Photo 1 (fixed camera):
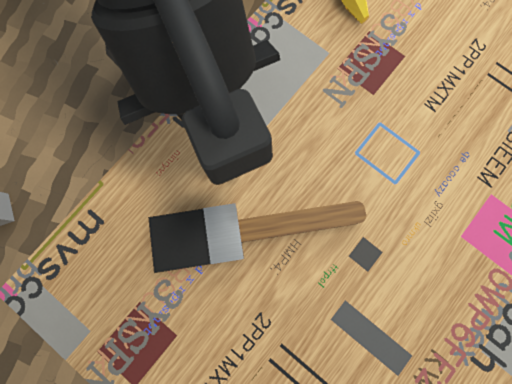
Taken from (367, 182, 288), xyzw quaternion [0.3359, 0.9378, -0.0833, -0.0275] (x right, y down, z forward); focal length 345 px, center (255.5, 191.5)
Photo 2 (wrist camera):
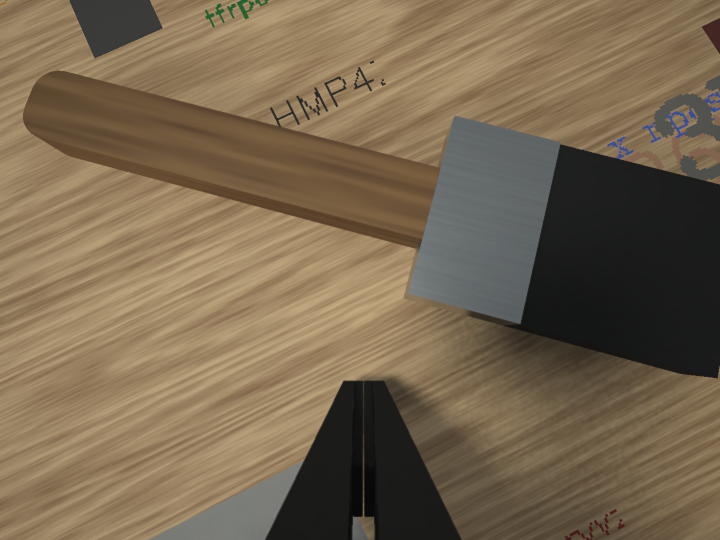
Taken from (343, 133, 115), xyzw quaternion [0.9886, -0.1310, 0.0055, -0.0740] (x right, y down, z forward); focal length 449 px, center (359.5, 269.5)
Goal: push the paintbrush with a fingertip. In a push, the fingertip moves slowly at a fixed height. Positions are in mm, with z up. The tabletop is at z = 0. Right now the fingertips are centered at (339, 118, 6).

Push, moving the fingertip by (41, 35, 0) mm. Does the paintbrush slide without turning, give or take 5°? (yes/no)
no

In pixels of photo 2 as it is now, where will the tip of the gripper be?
(485, 218)

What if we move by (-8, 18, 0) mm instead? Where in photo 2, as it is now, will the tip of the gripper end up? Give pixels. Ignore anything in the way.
(313, 337)

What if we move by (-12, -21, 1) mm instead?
(336, 511)
